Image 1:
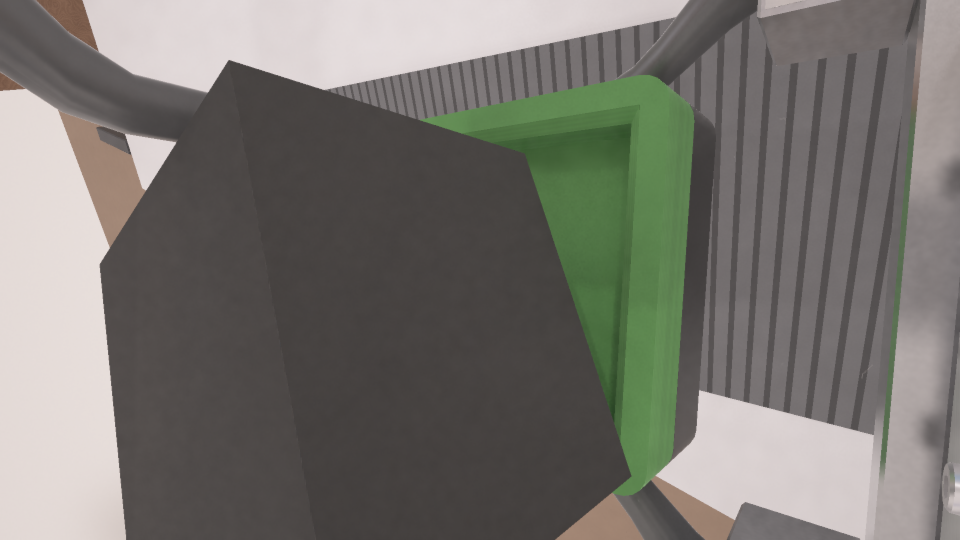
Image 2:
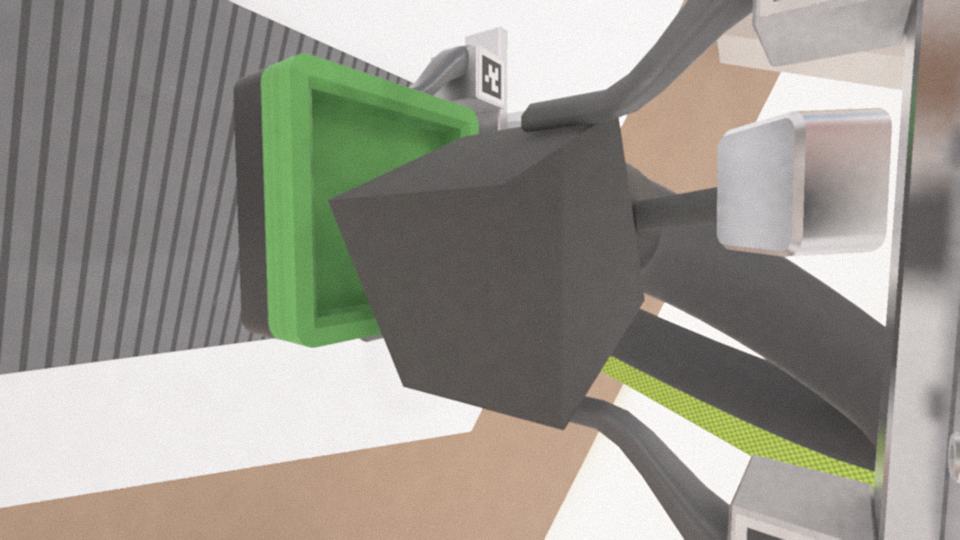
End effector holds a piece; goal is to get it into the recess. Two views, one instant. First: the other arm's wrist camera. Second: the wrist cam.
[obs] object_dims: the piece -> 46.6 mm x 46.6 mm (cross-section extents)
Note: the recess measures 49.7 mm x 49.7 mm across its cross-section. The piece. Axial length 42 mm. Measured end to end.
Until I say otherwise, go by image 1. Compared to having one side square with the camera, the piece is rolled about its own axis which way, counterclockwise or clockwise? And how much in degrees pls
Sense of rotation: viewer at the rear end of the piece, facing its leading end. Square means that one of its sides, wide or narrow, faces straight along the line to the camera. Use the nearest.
7 degrees counterclockwise
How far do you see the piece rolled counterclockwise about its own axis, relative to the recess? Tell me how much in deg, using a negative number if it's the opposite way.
24
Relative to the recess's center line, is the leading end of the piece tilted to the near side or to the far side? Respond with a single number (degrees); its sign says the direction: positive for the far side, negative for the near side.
0
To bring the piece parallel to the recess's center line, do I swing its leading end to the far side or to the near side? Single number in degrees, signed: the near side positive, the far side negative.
0
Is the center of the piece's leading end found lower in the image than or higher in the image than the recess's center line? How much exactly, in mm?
11.4 mm lower
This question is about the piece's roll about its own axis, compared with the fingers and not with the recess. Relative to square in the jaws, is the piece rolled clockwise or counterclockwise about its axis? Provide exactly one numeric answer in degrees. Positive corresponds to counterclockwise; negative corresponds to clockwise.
24
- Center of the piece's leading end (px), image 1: (458, 345)
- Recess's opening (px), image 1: (488, 276)
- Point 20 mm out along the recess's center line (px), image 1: (404, 278)
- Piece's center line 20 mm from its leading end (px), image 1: (358, 363)
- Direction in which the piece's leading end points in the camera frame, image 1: [0.65, 0.00, 0.76]
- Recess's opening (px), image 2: (404, 209)
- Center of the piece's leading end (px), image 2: (435, 254)
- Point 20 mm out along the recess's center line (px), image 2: (464, 206)
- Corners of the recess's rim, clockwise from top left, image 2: (316, 86), (465, 128), (465, 295), (322, 318)
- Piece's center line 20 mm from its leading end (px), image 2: (500, 255)
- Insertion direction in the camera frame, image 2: [-0.79, -0.05, 0.61]
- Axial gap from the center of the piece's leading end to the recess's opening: 9.1 mm
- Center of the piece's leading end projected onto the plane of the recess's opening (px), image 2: (409, 253)
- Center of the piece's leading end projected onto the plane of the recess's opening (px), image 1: (492, 338)
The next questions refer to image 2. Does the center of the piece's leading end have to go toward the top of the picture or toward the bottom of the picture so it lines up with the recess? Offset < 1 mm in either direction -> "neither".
Up
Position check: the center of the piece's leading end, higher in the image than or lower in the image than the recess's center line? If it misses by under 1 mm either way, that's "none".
Lower
